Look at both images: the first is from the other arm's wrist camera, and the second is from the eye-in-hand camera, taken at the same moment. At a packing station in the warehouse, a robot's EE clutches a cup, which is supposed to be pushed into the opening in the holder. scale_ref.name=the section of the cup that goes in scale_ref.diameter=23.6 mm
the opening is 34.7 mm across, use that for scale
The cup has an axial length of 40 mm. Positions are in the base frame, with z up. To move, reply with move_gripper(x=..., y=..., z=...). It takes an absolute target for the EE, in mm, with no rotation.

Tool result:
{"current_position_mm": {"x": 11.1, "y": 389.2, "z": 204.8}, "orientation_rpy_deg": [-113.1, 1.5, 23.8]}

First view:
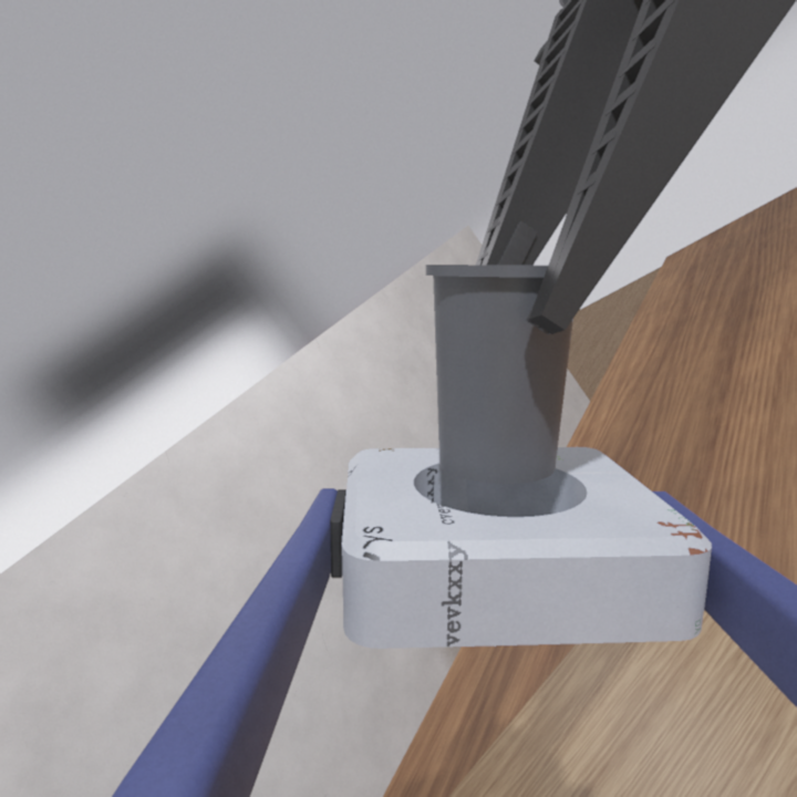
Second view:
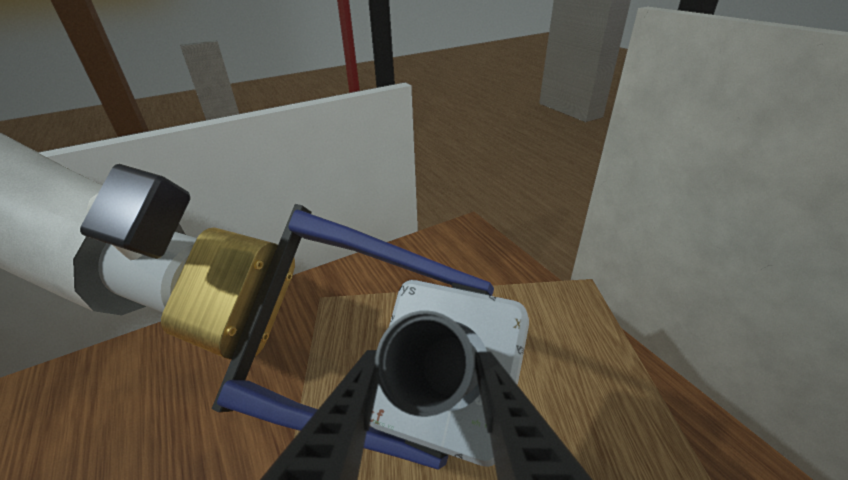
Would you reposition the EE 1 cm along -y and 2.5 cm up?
move_gripper(x=11.1, y=379.2, z=229.8)

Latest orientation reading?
[-113.1, 1.5, 23.8]
